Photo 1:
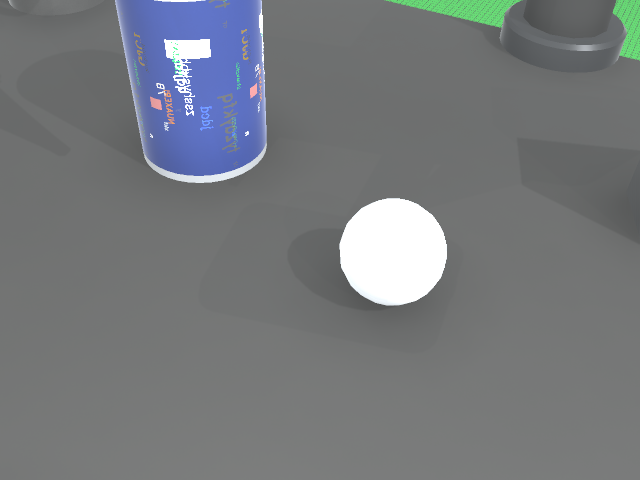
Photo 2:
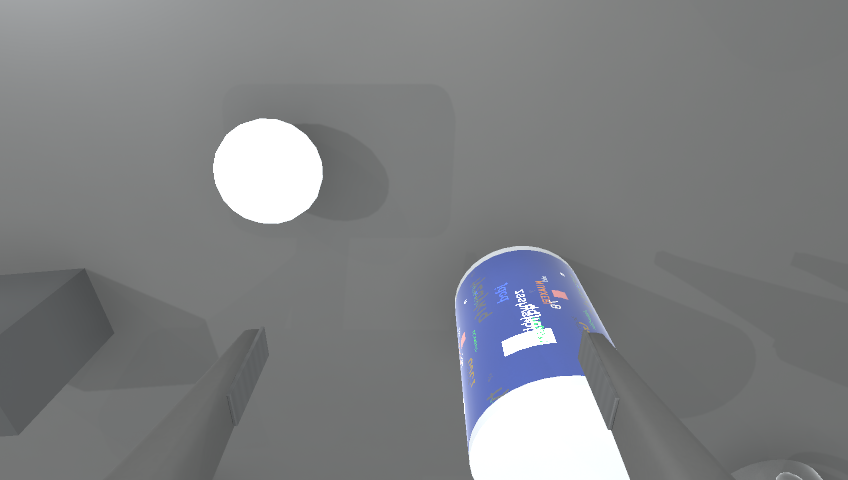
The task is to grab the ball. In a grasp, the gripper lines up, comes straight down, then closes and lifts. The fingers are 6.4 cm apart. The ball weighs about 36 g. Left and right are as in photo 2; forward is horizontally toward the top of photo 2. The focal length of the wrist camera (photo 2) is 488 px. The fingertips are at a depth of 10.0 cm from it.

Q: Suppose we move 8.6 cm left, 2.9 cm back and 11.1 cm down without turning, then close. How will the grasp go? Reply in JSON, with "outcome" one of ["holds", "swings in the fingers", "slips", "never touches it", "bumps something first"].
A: {"outcome": "never touches it"}

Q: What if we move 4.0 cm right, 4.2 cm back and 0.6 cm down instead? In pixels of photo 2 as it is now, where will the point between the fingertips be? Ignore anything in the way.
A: (580, 459)

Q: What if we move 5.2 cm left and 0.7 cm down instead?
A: (186, 320)

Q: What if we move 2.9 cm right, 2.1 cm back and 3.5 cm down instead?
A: (523, 323)

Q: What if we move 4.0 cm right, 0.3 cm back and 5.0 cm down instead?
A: (559, 244)
